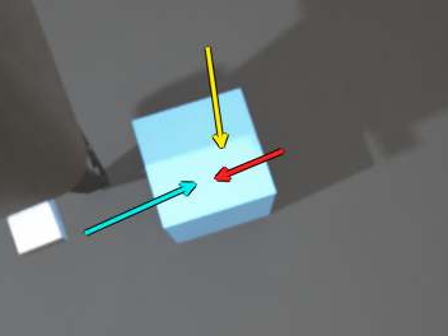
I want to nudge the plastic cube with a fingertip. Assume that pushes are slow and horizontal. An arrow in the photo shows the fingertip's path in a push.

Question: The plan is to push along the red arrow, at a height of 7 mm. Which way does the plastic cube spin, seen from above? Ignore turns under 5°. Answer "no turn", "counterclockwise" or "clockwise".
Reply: no turn
